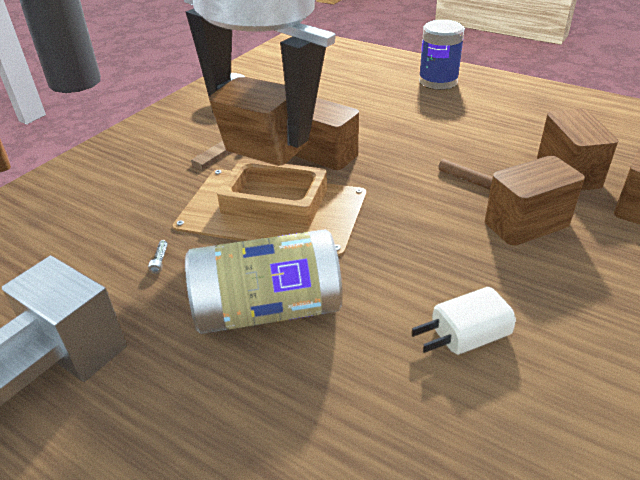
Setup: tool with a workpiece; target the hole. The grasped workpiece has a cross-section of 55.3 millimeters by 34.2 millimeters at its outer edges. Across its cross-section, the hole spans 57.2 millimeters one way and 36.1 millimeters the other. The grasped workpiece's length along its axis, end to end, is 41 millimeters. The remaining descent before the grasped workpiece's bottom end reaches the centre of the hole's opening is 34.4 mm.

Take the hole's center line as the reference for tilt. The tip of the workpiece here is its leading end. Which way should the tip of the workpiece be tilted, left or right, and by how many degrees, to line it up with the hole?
Left, 8 degrees

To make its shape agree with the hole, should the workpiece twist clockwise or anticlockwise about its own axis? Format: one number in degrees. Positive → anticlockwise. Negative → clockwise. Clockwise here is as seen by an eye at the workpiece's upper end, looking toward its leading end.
20

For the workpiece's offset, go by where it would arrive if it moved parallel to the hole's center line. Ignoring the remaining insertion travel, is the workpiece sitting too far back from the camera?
No.

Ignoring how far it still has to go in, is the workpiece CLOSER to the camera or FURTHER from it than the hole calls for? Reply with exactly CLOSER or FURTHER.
CLOSER

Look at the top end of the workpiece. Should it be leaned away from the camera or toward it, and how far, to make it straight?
Away from the camera, 2 degrees

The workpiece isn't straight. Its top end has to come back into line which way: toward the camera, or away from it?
away
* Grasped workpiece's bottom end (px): [266, 145]
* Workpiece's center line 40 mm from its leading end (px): [252, 95]
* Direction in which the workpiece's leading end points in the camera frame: [0.16, 0.73, 0.67]
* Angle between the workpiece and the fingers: 12 degrees
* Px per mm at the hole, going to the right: 1.3
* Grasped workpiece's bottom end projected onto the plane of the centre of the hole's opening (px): [270, 184]
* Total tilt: 8 degrees
